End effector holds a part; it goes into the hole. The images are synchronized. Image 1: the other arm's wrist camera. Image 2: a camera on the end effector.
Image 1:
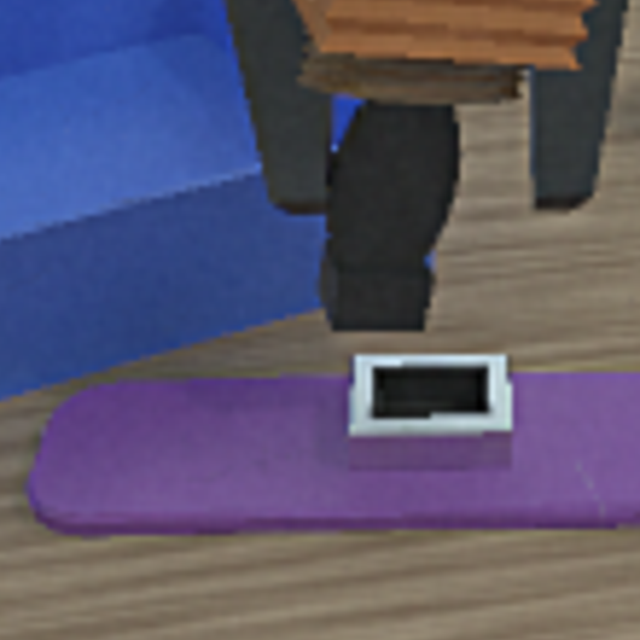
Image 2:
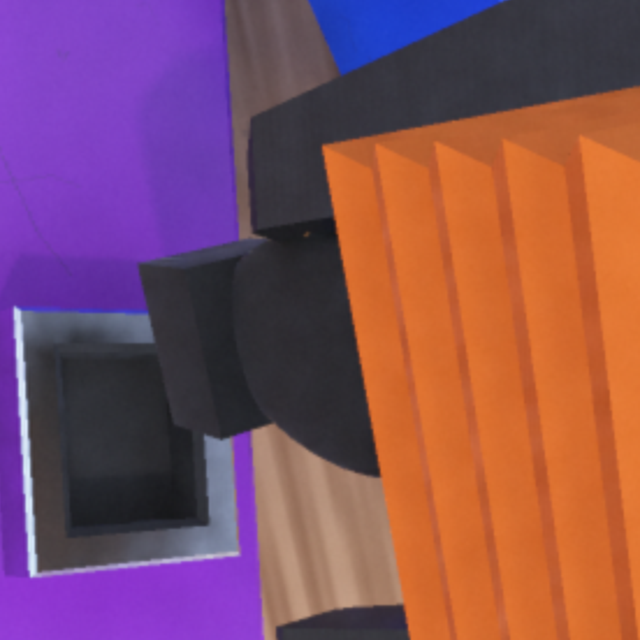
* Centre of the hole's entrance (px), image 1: x=430, y=390
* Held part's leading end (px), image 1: x=369, y=313
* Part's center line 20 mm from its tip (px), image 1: x=393, y=182
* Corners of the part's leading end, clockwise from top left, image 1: x=318, y=295, x=405, y=296, x=421, y=332, x=331, y=332
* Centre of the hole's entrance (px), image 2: x=134, y=437
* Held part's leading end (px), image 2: x=207, y=329
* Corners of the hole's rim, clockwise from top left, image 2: x=63, y=351, x=191, y=352, x=201, y=517, x=74, y=528
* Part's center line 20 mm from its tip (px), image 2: x=342, y=355
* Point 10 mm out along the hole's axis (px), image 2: x=186, y=430
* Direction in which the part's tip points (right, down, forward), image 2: [-0.65, -0.15, 0.75]
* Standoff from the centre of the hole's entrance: 12 mm
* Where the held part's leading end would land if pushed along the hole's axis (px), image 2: x=147, y=345
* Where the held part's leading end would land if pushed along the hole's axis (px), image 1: x=373, y=384
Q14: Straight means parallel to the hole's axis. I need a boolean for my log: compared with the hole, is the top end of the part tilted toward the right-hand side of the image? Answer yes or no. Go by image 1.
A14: yes
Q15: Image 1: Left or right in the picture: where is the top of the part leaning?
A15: Right
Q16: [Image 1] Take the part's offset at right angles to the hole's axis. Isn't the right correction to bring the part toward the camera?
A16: Yes
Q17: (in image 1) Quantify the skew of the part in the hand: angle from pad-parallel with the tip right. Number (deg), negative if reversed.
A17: -12
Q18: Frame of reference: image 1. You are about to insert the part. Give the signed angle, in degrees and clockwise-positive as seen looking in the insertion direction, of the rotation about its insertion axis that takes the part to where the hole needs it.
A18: +15°
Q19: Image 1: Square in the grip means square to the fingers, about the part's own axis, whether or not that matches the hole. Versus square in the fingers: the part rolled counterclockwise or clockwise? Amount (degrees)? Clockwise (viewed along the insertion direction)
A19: 15° counterclockwise
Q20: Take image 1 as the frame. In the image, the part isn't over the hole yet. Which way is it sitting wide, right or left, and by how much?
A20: Left, 8 mm
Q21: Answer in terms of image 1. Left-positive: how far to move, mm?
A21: -8 mm
